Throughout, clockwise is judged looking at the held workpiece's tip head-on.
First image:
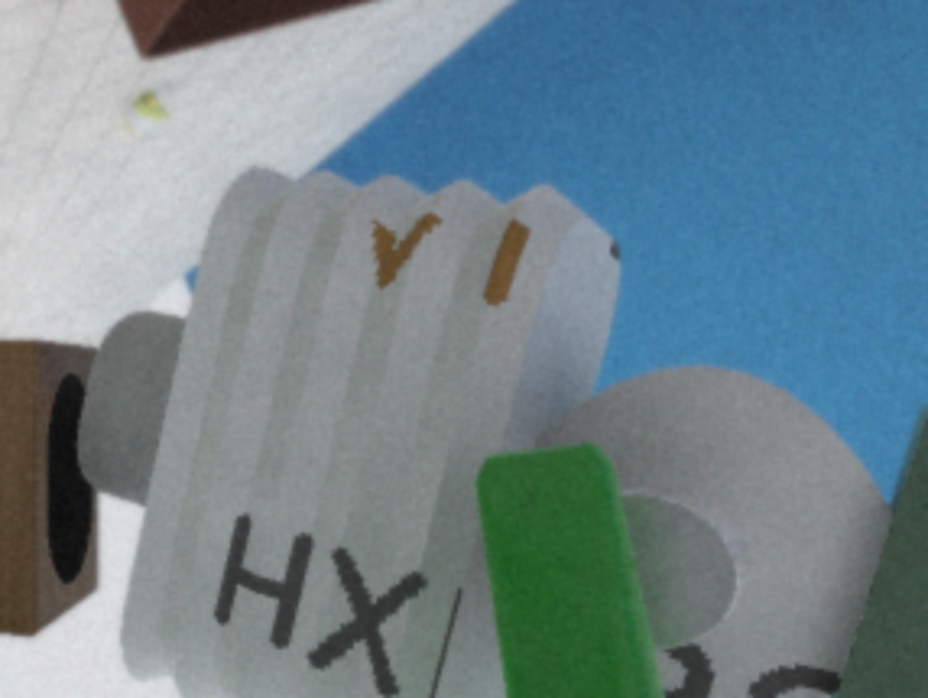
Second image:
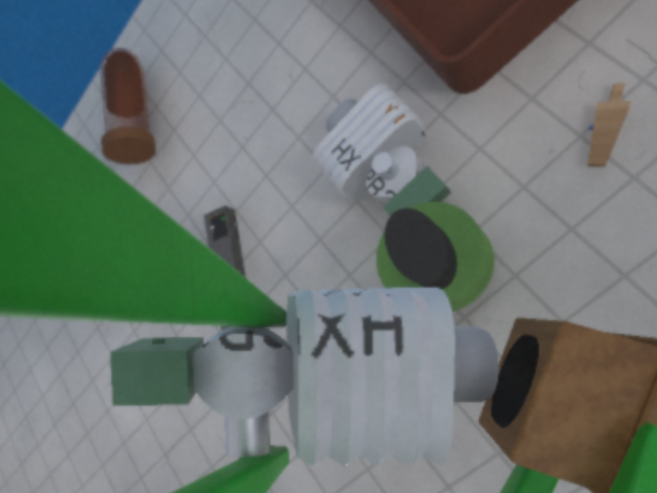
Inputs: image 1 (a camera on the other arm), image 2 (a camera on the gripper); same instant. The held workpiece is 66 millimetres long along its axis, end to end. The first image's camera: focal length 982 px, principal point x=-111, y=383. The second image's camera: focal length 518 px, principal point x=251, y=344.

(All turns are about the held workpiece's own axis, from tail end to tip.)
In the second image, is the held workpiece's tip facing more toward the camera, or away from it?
Away

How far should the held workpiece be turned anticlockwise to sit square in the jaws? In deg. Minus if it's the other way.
-6

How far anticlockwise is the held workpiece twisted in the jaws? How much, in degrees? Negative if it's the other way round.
6
